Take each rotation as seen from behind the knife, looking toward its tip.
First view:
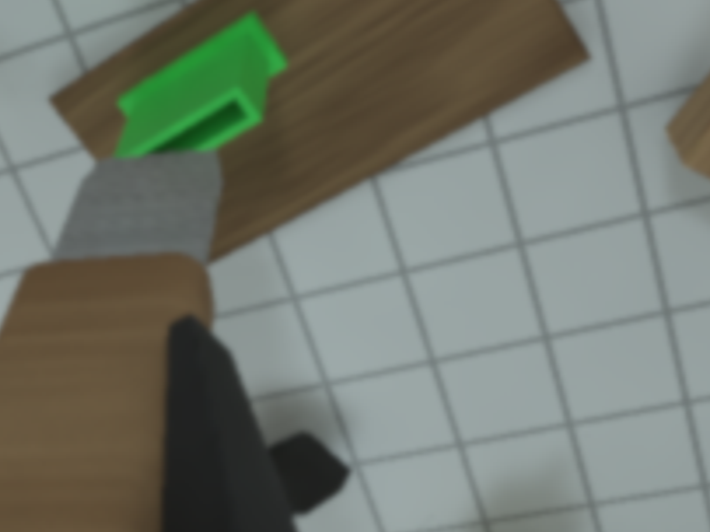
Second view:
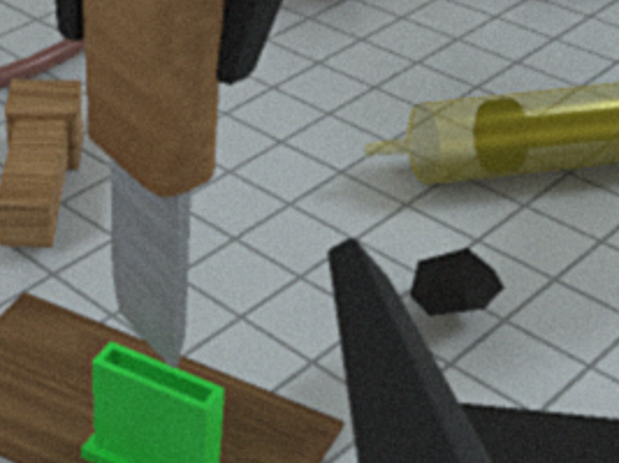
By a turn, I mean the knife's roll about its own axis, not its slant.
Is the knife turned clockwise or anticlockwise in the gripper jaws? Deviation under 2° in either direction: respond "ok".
Clockwise
